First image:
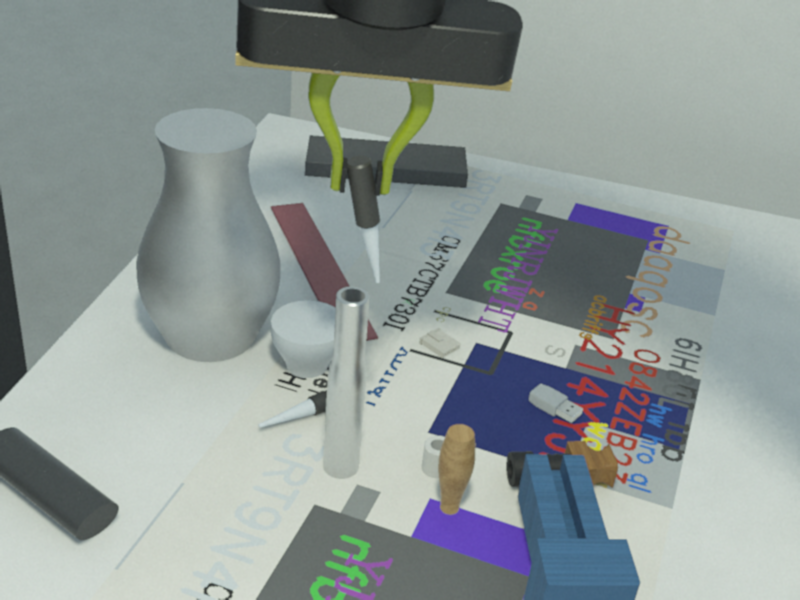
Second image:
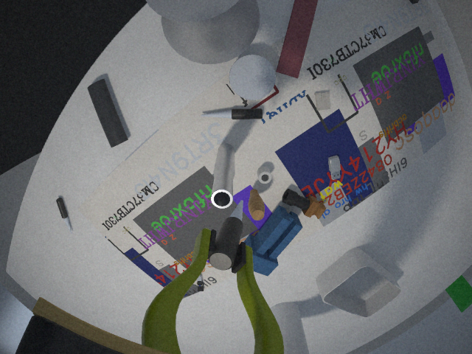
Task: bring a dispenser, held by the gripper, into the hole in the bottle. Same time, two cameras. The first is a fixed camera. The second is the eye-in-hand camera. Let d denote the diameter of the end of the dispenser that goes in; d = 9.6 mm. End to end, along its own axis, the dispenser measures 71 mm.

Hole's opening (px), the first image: (353, 295)
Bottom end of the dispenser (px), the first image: (377, 281)
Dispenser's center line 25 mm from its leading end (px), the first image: (371, 240)
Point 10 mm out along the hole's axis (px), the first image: (354, 279)
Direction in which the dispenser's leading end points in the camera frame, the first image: [0.12, 0.81, 0.58]
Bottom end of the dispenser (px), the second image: (241, 201)
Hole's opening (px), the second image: (221, 199)
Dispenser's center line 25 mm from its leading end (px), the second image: (236, 217)
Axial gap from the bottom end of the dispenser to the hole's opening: 4 mm
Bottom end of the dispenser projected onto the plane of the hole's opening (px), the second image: (241, 198)
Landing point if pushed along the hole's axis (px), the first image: (377, 287)
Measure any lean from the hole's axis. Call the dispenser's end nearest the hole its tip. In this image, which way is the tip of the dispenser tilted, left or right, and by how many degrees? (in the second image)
Right, 10 degrees
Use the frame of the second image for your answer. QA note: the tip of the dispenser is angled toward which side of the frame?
Right
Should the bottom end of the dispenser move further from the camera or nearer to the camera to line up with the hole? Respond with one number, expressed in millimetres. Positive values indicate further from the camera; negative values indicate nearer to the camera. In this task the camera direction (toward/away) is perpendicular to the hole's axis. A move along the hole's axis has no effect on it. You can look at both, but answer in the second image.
1
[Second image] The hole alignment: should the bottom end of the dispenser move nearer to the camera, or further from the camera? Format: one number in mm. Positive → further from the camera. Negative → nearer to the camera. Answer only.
1
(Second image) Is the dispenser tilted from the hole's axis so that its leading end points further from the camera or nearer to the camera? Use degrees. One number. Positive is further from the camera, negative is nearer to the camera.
6
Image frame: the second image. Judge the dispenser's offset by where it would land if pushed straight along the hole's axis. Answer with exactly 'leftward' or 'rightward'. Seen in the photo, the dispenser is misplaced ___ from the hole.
rightward
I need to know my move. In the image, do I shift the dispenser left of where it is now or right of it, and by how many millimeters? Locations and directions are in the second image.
Left of it, 15 mm
